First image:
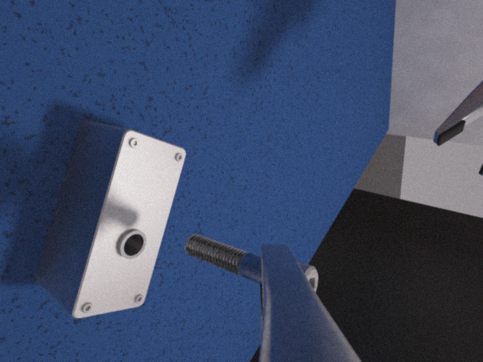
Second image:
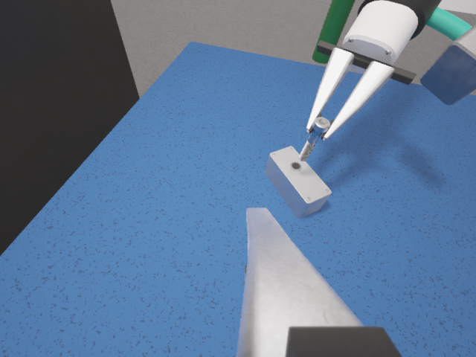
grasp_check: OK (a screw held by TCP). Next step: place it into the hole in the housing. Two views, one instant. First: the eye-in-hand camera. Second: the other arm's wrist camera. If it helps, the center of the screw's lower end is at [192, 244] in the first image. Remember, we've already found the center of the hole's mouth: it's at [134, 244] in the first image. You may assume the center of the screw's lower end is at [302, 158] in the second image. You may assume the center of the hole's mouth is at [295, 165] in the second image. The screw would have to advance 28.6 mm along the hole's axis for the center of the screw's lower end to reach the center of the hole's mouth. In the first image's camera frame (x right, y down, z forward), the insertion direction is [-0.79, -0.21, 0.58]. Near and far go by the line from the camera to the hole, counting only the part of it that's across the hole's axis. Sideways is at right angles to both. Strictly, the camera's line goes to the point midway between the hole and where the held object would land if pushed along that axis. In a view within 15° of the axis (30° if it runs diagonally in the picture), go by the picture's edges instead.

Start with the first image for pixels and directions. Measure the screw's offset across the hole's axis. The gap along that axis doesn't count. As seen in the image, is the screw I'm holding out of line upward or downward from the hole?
upward

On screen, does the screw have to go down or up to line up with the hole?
Down

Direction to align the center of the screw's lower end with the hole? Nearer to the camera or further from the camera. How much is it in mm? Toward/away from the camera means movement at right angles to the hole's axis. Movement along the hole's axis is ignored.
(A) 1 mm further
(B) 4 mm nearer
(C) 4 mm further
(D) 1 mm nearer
B

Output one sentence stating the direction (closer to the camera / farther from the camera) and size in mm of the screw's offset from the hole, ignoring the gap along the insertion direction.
The screw is 4 mm farther from the camera.

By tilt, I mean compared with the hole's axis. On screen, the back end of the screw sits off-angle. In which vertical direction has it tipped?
Up
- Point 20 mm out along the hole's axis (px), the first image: [160, 259]
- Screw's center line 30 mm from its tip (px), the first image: [246, 264]
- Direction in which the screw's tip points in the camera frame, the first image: [-0.80, -0.15, 0.58]
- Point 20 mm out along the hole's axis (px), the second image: [300, 155]
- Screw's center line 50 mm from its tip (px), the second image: [319, 127]
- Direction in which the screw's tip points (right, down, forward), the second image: [-0.09, 0.55, 0.83]
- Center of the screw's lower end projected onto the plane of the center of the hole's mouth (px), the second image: [295, 173]
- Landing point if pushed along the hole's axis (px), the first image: [152, 225]

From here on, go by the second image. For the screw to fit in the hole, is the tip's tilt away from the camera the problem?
Yes
